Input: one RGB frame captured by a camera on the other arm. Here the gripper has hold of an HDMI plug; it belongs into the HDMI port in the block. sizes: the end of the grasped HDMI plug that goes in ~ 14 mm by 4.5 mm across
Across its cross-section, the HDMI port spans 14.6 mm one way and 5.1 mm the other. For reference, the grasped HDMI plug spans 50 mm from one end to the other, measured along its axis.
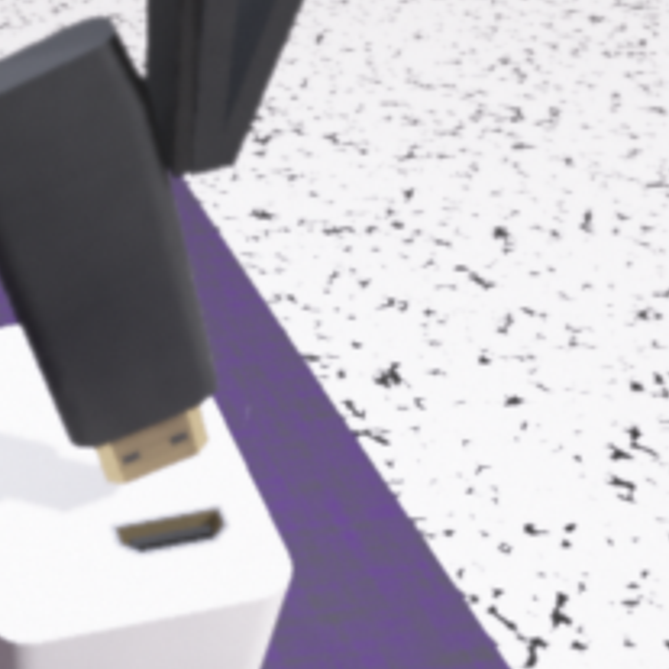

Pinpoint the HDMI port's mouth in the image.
[171, 531]

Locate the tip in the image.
[157, 461]

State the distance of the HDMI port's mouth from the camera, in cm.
12.7 cm

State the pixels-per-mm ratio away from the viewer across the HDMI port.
5.7

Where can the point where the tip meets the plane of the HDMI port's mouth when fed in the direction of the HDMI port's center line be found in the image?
[151, 513]

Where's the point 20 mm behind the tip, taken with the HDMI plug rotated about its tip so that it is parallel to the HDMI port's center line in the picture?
[173, 330]

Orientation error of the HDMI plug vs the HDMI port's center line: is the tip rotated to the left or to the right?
Right

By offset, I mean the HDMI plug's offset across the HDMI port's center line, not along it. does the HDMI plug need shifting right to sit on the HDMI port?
yes

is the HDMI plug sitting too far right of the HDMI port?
no

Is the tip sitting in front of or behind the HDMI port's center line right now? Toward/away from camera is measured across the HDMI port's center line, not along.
Behind
